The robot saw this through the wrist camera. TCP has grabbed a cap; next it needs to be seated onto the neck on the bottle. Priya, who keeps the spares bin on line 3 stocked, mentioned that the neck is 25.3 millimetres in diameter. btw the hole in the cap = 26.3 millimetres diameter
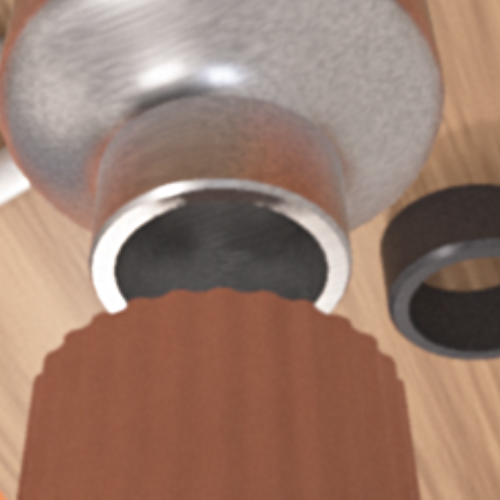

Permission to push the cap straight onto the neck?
Yes. It's lined up and straight, so slide it straight on.
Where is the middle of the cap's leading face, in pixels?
x=218, y=406
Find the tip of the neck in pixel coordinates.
x=220, y=274
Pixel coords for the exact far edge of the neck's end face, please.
x=220, y=351
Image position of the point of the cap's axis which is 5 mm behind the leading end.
x=218, y=466
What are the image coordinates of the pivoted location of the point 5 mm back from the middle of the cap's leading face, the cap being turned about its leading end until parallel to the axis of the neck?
x=218, y=466
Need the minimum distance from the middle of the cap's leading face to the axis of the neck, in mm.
0 mm
